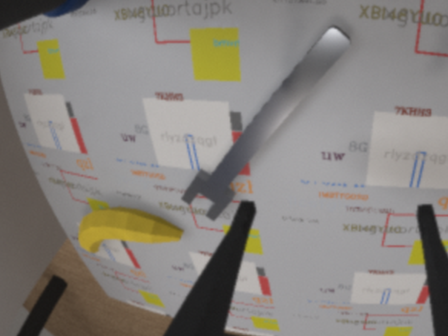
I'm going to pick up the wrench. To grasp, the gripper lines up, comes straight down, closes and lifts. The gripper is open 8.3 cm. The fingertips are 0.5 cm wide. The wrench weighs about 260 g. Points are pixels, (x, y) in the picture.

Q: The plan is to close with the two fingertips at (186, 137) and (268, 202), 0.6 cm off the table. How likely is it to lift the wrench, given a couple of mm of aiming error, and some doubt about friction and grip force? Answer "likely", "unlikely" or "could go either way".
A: likely
